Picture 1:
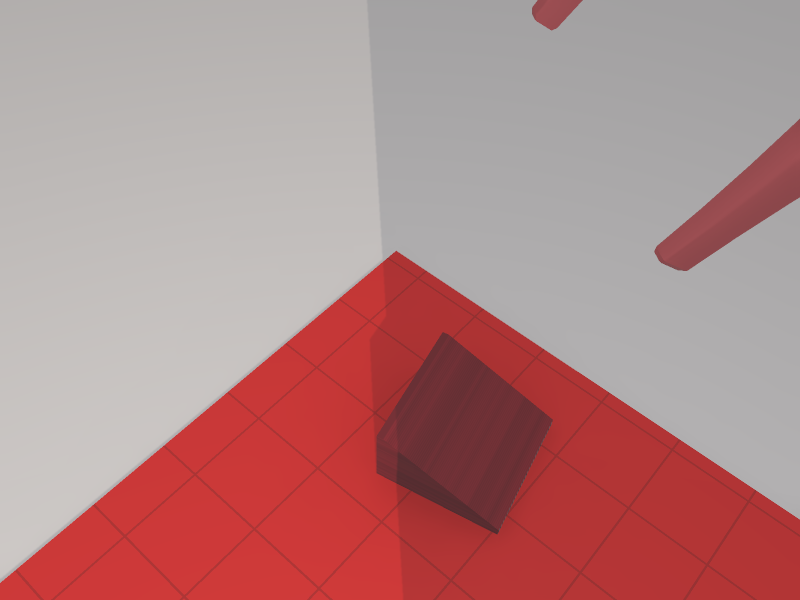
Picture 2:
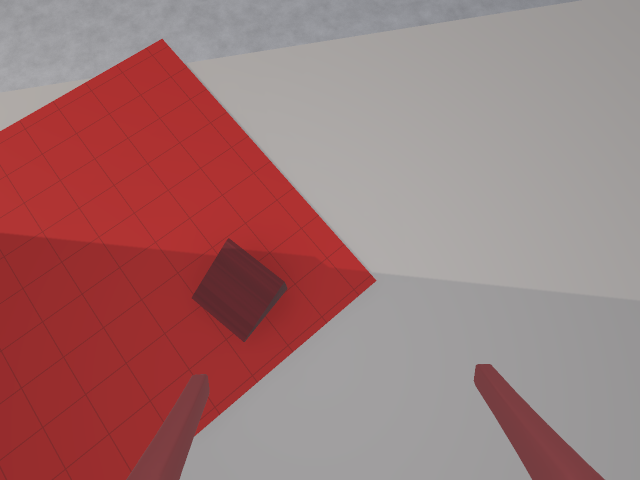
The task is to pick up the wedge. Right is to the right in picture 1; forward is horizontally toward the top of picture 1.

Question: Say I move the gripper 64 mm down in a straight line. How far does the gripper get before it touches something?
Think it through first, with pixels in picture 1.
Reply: Path of the gripper's tip: [596, 125] to [556, 274]
Height above the table: 74 mm to 10 mm
Nothing is in the way.
Answer: All the way
